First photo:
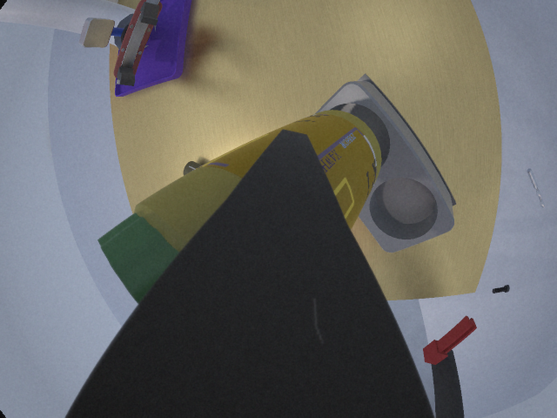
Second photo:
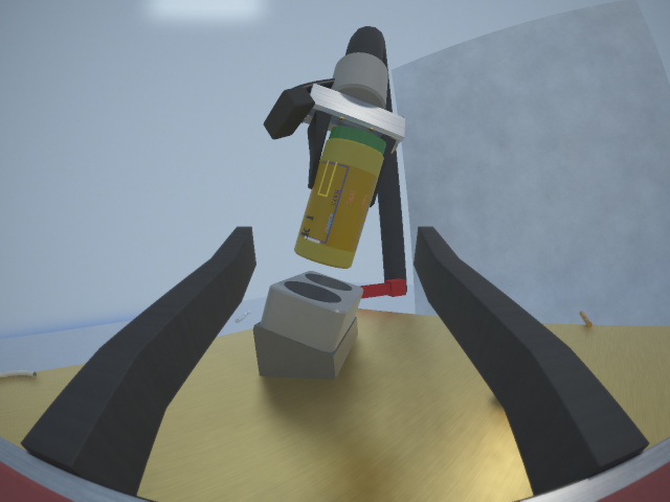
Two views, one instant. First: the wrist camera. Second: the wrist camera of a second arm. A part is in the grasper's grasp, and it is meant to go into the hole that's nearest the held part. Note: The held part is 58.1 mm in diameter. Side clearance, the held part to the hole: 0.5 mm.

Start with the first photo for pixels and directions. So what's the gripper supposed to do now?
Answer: It's lined up and straight, so push it straight in.
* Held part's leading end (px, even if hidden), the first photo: (337, 154)
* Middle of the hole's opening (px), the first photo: (351, 141)
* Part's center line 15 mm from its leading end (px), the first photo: (328, 163)
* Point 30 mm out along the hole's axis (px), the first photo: (338, 153)
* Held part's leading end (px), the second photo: (322, 259)
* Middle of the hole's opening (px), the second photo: (312, 291)
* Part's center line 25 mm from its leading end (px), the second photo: (329, 235)
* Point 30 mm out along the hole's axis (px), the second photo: (321, 262)
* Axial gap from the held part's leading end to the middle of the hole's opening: 0.033 m
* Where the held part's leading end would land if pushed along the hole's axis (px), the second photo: (312, 291)
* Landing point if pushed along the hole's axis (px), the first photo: (351, 141)

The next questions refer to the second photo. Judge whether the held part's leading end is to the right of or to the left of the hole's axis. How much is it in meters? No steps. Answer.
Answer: 0.000 m
